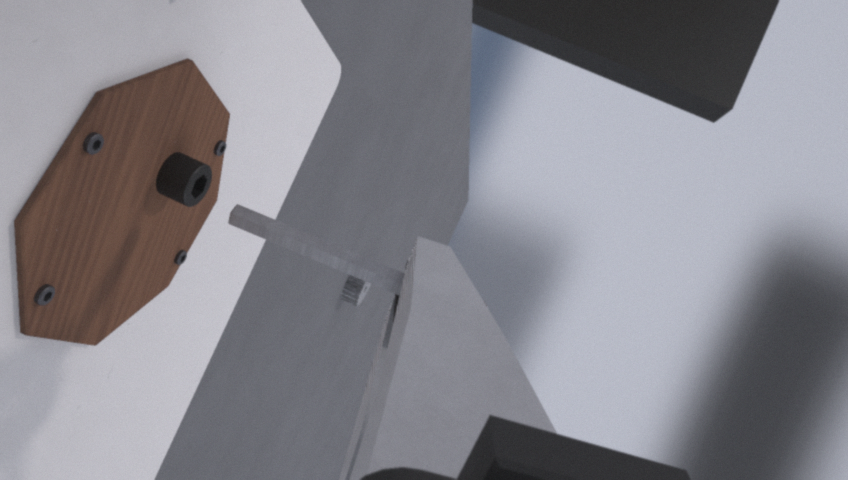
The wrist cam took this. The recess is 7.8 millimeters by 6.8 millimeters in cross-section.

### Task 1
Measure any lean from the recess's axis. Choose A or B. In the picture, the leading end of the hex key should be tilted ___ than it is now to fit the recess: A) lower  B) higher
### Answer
B

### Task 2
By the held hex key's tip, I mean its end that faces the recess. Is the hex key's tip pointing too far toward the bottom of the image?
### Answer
Yes

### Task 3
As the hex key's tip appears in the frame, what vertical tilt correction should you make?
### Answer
Tip tilted up

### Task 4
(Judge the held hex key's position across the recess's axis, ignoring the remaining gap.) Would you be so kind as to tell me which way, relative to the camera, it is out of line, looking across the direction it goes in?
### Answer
Toward the camera

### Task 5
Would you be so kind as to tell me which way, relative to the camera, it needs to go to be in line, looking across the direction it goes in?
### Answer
Away from the camera

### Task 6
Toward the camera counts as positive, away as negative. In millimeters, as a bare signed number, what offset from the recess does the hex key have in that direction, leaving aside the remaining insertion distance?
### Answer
1.5

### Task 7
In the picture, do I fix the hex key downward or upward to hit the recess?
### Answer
Fix it upward in the picture.

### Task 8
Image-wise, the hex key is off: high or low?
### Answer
Low

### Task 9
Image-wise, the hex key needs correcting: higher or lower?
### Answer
Higher

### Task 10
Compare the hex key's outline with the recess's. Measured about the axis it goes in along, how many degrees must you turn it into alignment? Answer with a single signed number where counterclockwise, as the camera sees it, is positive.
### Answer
-14 degrees

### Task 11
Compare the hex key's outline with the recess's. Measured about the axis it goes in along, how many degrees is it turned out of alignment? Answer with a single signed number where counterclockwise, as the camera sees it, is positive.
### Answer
+14 degrees

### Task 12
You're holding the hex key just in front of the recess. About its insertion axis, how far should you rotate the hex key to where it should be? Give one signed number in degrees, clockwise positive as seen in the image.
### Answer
+14°
